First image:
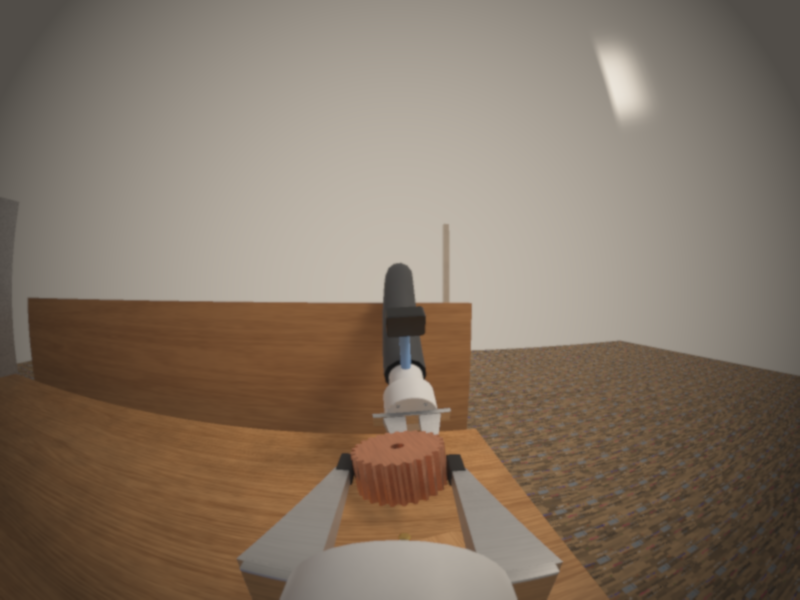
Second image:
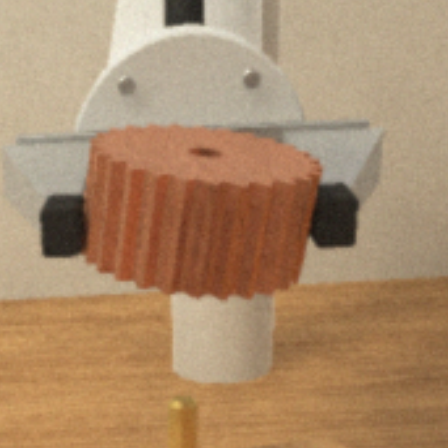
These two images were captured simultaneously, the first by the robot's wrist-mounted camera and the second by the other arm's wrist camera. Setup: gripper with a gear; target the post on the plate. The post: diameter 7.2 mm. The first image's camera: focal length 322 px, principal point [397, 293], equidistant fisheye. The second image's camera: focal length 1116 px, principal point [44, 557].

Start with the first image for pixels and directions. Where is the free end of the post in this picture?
[404, 535]
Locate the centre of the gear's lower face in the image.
[402, 483]
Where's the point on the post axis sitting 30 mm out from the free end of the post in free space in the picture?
[405, 496]
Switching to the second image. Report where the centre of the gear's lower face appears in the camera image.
[189, 259]
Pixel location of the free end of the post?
[182, 398]
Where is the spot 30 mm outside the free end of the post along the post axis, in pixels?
[182, 272]
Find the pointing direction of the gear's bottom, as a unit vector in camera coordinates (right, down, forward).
[-0.08, 0.83, 0.56]
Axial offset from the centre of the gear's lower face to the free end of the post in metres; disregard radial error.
0.034 m
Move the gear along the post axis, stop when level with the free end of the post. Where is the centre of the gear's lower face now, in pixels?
[189, 407]
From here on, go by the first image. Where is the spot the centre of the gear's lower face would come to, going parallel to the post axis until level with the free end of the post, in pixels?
[402, 528]
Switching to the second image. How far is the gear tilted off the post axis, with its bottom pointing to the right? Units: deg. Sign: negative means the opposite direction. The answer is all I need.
-8
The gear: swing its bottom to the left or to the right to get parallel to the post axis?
Right
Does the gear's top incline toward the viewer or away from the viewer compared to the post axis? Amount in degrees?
6° toward
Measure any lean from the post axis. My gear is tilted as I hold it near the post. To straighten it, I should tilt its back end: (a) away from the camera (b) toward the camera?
a
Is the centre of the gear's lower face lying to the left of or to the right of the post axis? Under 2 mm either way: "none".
none
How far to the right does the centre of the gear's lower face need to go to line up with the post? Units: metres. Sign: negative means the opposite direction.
-0.001
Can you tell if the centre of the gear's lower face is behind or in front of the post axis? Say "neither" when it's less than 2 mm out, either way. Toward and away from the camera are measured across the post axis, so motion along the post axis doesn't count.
In front
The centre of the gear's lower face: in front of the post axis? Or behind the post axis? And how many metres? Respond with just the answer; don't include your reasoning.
0.006 m in front
